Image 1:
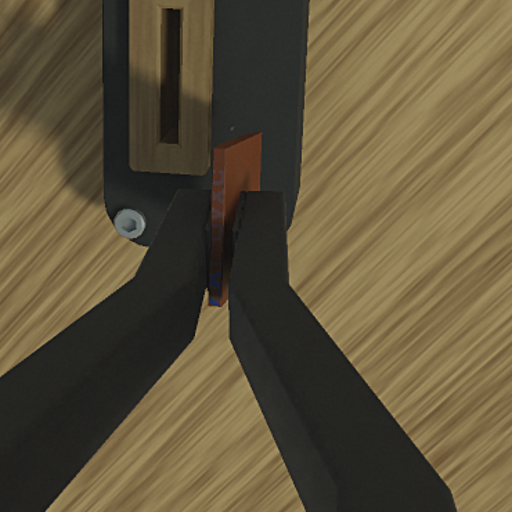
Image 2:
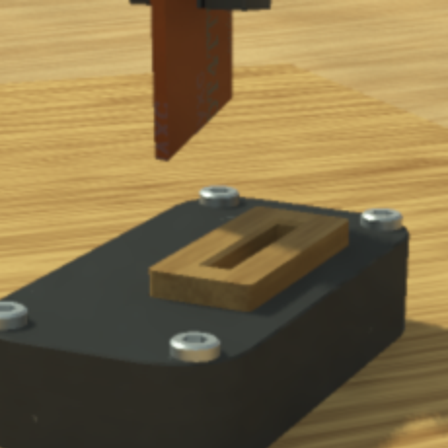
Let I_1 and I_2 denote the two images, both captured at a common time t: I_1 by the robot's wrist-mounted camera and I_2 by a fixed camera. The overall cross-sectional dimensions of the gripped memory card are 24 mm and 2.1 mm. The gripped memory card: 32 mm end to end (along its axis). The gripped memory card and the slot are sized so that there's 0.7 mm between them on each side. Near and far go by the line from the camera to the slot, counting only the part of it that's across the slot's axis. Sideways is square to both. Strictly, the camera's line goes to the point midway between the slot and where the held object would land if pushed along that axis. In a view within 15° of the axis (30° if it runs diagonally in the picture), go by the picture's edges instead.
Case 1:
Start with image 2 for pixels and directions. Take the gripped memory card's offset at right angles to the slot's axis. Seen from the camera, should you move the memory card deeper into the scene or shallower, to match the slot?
Shallower
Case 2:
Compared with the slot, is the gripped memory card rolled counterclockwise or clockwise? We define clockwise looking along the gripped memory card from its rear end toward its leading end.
Counterclockwise
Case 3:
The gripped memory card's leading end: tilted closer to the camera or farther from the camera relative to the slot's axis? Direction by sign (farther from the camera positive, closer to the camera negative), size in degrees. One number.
11
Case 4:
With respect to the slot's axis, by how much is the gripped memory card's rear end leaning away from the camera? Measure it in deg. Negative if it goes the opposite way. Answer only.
-11
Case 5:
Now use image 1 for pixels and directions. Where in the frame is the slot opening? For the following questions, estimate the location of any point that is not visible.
[169, 78]
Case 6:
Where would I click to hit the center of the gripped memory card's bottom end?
[253, 198]
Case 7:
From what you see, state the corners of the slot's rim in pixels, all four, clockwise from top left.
[160, 8], [179, 9], [177, 145], [159, 143]
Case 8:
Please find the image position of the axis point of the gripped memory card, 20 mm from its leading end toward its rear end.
[232, 215]
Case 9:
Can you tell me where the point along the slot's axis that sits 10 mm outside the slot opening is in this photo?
[158, 90]
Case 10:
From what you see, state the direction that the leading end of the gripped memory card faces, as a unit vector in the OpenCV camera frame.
[0.15, -0.11, 0.98]
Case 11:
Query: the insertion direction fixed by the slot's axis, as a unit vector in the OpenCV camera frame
[0.09, -0.29, 0.95]
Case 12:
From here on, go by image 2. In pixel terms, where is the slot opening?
[253, 243]
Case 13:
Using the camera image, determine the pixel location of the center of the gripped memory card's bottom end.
[194, 128]
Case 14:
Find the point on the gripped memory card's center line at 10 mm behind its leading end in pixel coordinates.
[193, 62]
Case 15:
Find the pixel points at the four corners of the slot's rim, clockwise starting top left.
[203, 264], [277, 219], [300, 223], [228, 268]
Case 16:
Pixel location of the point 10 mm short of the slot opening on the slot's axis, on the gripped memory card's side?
[254, 170]
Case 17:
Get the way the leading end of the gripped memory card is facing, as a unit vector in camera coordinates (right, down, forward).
[-0.04, 0.77, 0.63]
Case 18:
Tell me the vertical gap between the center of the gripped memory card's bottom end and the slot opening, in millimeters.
9.9
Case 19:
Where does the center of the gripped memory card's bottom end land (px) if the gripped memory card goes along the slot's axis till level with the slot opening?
[194, 196]
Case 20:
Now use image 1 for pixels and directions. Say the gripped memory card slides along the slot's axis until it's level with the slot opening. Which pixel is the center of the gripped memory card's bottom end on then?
[260, 181]
